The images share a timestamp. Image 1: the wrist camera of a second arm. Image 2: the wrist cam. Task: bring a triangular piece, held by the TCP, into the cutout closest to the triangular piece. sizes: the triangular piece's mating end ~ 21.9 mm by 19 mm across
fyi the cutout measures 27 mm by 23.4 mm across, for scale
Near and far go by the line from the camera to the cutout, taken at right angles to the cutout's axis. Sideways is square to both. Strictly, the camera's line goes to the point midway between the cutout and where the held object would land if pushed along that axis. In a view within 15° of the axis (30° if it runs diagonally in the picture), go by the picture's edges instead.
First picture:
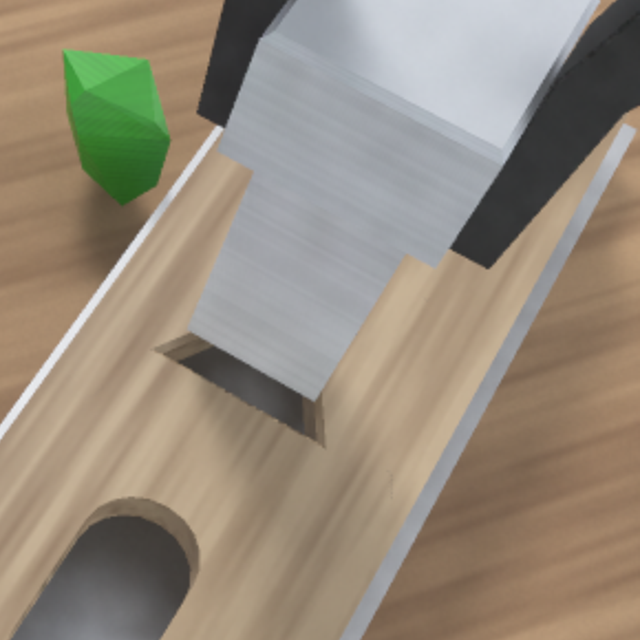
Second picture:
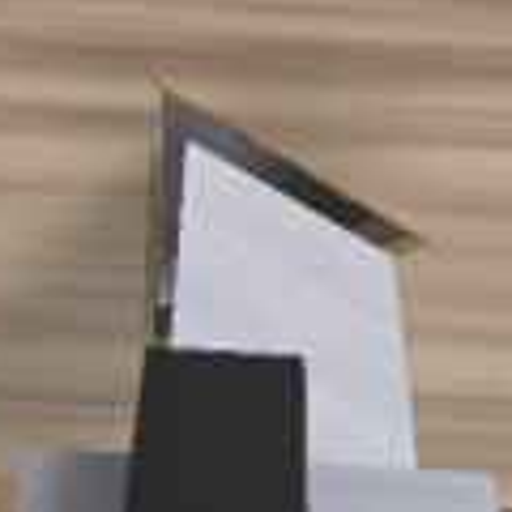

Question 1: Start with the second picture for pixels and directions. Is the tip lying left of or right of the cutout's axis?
right
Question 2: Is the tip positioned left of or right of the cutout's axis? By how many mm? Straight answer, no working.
right, 1.0 mm
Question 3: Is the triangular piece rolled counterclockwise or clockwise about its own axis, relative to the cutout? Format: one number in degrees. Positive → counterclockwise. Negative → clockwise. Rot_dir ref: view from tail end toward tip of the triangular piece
0
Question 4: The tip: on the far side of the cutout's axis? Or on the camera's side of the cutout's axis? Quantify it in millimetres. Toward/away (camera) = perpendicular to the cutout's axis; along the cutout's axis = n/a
camera's side, 0.9 mm
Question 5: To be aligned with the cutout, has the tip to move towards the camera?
no
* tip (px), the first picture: [267, 337]
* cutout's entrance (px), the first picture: [263, 358]
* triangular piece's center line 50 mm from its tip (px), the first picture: [383, 115]
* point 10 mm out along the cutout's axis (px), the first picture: [281, 323]
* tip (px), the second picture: [252, 246]
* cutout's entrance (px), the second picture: [241, 231]
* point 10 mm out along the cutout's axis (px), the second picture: [239, 293]
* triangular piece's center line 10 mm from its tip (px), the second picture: [251, 311]
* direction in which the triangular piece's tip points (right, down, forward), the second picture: [0.03, -0.41, 0.91]
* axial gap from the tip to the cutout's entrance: 3.8 mm
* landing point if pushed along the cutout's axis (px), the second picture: [253, 223]
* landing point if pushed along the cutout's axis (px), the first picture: [261, 350]
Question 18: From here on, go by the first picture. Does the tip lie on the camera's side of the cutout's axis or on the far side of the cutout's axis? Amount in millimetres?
far side, 1.1 mm
